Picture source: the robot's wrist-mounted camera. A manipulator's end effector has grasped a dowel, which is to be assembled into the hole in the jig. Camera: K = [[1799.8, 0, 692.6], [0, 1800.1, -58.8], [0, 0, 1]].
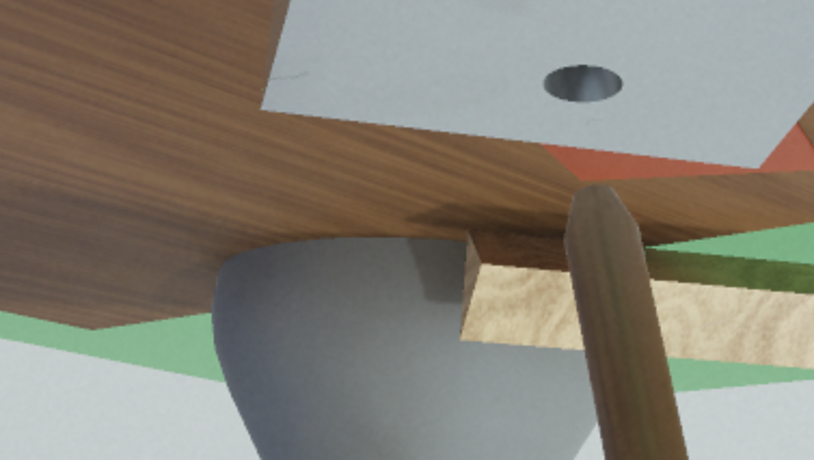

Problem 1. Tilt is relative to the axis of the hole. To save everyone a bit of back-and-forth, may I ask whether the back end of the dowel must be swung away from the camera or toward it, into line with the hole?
Away

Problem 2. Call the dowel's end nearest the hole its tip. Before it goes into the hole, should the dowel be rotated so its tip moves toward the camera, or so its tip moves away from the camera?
It should be rotated so its tip moves toward the camera.

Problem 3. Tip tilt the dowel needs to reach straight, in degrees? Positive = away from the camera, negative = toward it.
-5.6°

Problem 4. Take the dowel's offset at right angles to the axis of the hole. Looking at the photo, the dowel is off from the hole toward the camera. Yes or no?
Yes

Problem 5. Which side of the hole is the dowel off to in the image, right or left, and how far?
Right, 0.9 mm

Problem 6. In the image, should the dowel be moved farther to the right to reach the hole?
No

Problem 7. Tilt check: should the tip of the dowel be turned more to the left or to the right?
right

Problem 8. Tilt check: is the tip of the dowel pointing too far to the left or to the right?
left

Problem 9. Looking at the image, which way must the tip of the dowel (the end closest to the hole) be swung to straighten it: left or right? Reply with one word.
right
